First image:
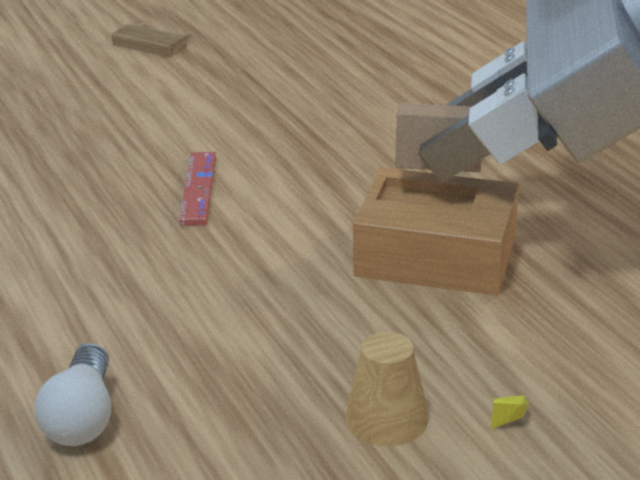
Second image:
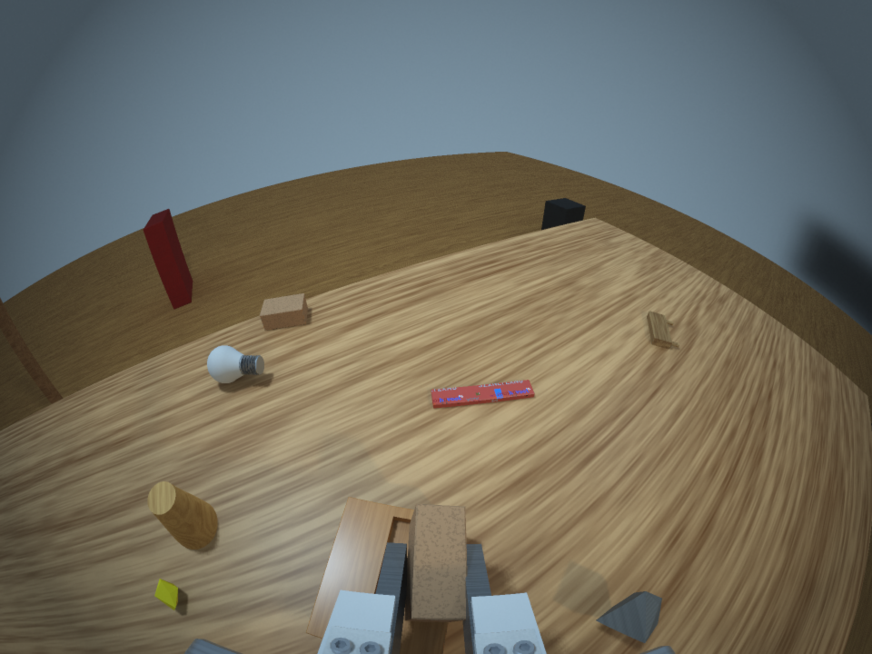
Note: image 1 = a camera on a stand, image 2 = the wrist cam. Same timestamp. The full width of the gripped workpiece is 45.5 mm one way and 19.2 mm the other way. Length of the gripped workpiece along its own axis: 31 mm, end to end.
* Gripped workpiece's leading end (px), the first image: [438, 164]
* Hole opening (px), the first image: [427, 193]
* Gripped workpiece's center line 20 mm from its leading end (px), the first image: [440, 129]
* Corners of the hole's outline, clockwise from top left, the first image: [386, 177], [478, 187], [470, 210], [375, 199]
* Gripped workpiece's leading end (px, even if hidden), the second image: [429, 573]
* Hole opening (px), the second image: [407, 567]
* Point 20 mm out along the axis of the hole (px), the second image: [404, 558]
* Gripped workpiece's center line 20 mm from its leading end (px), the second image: [436, 565]
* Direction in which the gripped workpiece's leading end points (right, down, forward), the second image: [-0.16, 0.76, 0.62]
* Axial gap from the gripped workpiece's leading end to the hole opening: 12 mm
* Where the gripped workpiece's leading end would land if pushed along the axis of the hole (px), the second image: [429, 577]
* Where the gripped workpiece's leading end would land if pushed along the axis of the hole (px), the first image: [437, 184]
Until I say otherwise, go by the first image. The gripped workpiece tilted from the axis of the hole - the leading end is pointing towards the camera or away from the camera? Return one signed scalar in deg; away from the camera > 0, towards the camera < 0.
-8.5
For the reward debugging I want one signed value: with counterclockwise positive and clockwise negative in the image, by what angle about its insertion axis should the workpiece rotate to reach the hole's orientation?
-8.3°
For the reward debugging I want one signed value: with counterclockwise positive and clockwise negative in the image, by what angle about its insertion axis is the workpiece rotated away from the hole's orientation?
8.3°
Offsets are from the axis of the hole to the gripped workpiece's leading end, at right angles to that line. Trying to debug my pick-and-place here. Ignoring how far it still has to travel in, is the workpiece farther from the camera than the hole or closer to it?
Farther
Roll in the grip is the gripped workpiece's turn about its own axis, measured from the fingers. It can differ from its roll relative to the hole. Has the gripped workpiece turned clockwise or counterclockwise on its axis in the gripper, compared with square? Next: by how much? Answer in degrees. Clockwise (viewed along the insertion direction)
0.1 degrees clockwise
